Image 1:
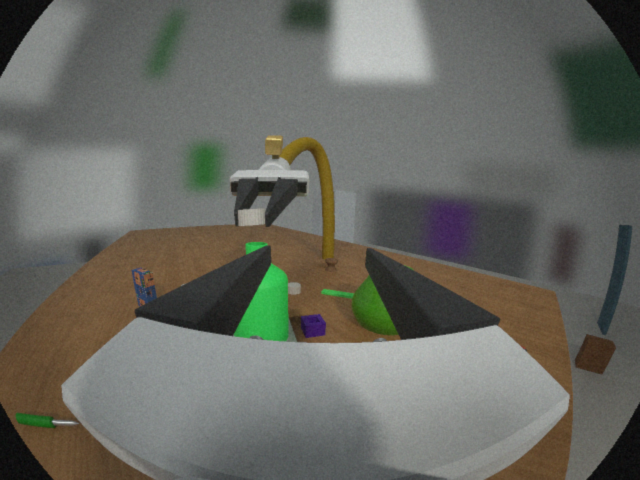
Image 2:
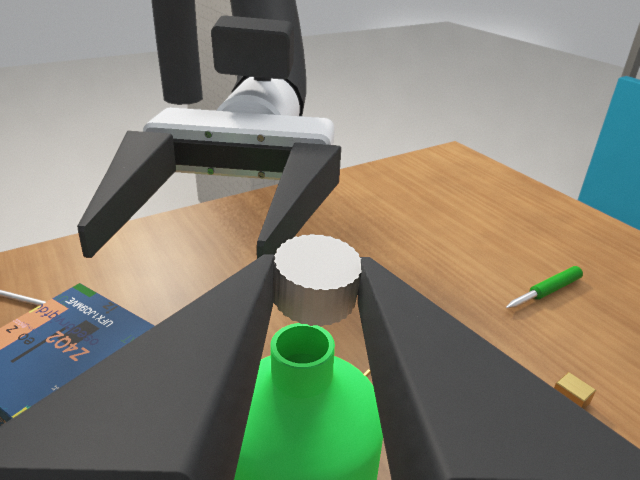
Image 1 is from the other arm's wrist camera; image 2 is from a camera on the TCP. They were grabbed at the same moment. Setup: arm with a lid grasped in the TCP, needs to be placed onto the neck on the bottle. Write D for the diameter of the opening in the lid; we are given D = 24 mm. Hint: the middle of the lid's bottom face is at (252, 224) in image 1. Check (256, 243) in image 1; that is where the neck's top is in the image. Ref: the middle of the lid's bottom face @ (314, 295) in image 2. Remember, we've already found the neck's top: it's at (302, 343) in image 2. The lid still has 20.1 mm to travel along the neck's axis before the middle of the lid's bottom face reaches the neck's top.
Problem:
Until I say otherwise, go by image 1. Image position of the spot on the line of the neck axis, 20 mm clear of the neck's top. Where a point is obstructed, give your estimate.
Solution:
(256, 224)

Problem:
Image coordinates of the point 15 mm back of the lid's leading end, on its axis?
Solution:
(251, 210)

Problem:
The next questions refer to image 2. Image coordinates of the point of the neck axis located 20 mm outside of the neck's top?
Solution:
(303, 300)

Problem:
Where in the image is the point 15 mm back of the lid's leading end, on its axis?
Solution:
(318, 261)

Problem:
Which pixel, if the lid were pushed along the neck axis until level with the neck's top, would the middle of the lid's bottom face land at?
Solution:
(312, 338)

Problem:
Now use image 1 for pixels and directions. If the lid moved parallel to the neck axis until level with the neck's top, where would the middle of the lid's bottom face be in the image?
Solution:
(252, 244)

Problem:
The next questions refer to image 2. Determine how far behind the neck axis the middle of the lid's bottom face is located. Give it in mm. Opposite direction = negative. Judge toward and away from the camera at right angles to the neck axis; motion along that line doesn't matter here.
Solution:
2.7

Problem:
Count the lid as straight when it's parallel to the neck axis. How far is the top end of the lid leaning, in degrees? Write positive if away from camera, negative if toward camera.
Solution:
-3°

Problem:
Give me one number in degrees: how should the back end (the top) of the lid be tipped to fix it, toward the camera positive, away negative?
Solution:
-3°

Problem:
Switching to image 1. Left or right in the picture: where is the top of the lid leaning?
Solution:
Left
